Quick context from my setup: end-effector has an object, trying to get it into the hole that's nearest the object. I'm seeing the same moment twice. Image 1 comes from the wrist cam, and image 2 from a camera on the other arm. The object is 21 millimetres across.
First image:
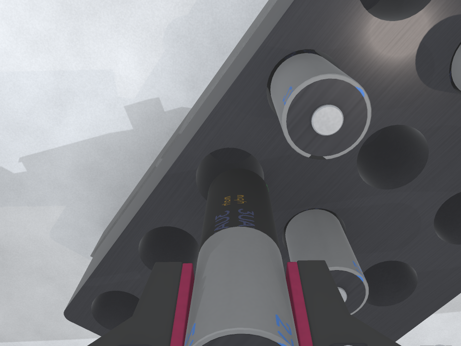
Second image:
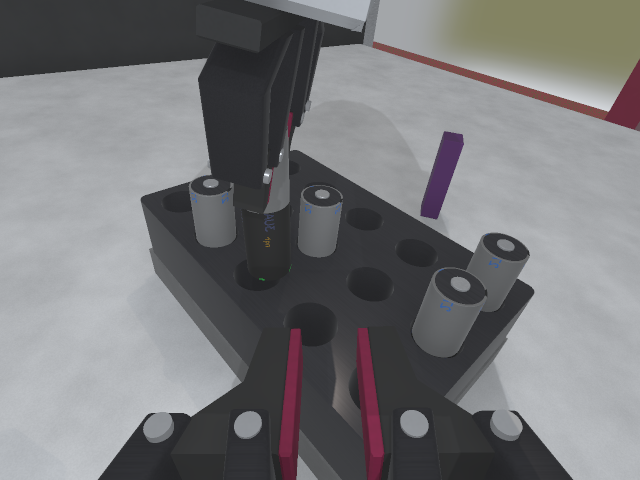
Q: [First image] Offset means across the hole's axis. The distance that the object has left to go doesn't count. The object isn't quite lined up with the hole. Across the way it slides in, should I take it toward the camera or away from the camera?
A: toward
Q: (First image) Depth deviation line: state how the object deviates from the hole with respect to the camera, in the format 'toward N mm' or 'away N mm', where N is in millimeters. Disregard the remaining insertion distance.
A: away 5 mm
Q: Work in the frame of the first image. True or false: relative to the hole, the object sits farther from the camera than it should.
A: True
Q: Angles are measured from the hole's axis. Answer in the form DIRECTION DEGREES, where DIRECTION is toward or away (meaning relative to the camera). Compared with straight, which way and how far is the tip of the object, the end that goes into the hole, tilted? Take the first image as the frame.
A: away 3
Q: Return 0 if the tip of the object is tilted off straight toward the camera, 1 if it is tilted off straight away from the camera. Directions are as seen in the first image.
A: 1
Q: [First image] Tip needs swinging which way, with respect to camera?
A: Toward the camera.
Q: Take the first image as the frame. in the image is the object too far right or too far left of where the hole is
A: too far right
